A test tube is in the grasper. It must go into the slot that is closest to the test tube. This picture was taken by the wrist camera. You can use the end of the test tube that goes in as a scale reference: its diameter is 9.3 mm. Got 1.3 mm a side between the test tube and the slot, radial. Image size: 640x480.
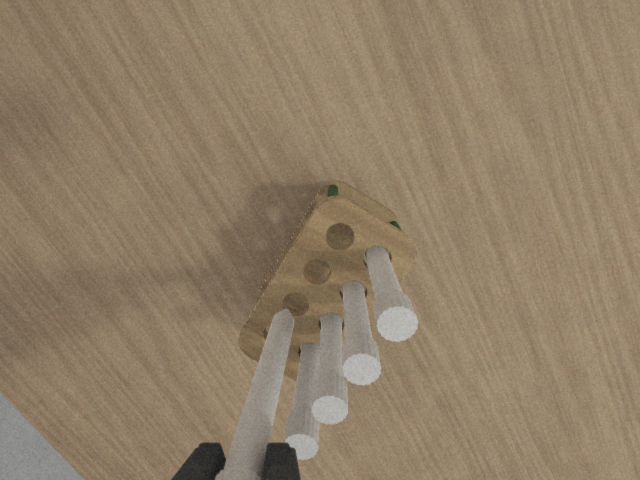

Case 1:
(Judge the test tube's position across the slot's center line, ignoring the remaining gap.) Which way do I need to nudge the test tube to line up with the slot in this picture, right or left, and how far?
Right, 3 mm

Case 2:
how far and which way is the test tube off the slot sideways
3 mm left

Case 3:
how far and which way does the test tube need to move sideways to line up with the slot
3 mm right

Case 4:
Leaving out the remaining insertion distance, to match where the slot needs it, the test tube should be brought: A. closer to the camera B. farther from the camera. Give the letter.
A

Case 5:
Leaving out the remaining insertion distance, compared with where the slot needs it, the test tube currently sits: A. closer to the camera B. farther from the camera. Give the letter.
B

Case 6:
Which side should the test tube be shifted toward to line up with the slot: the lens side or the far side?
the lens side
